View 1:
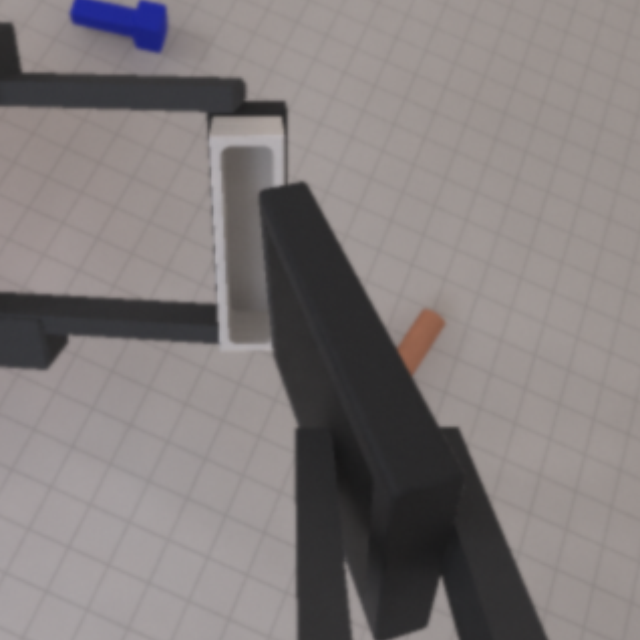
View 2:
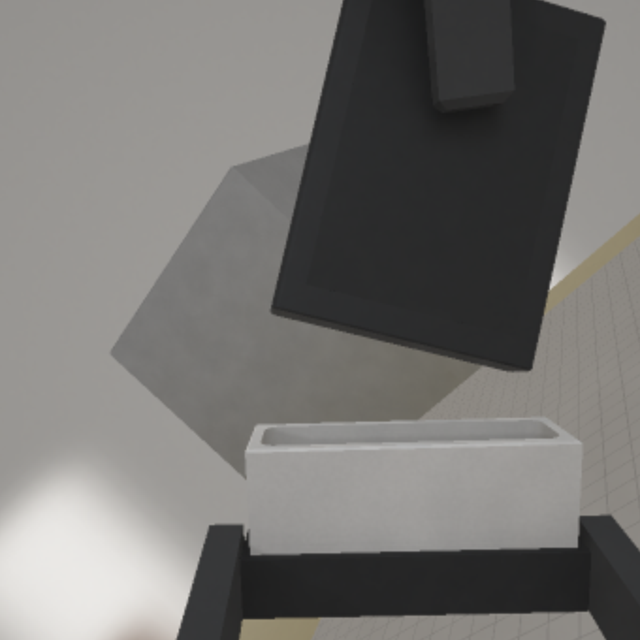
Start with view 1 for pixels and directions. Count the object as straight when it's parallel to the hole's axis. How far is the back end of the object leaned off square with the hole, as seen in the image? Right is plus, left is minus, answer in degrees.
12°
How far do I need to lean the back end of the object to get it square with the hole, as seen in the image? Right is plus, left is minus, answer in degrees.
-12°
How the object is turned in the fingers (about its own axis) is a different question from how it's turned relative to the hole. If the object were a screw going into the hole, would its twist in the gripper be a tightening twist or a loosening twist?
It would be a loosening twist of 2 degrees.
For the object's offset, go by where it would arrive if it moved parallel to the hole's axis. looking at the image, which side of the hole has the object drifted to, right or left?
right
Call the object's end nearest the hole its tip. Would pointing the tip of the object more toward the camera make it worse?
Yes
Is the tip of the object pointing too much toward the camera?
Yes
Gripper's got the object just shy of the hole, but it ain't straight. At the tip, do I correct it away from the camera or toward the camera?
Away
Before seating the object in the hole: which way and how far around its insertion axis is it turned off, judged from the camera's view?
counterclockwise 5°
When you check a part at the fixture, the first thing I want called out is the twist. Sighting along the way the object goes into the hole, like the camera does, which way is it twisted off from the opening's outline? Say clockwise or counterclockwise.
counterclockwise
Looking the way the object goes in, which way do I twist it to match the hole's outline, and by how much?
Clockwise, 5°
